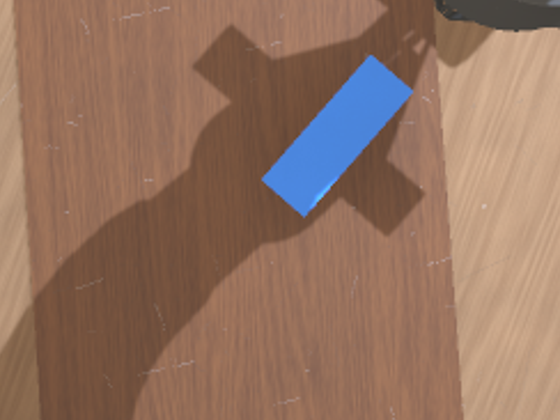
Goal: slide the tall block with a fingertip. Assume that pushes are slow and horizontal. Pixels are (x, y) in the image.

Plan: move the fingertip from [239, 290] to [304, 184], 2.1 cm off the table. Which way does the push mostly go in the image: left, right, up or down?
up

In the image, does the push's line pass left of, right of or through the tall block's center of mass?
Through it

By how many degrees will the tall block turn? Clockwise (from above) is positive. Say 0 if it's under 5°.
0
